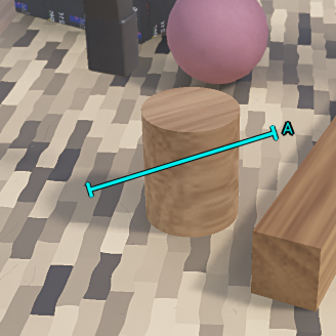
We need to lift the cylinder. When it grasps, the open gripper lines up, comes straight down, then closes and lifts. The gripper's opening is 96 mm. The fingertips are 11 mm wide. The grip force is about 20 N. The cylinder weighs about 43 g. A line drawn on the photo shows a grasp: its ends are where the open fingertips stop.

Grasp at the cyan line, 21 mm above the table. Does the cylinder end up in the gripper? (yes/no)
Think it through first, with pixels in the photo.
Open fingertips: (89, 189) and (274, 132)
Way in: clear.
The fingers overlap it by 31 mm from their tips.
Width at the pads: 40 mm
Once gripped, the pads press on it about 15° from head-on.
Weight: about 43 g
Center of mass: (191, 161), 10 mm horizontally from the middle of where it's gripped
The pads can hold that.
Answer: yes
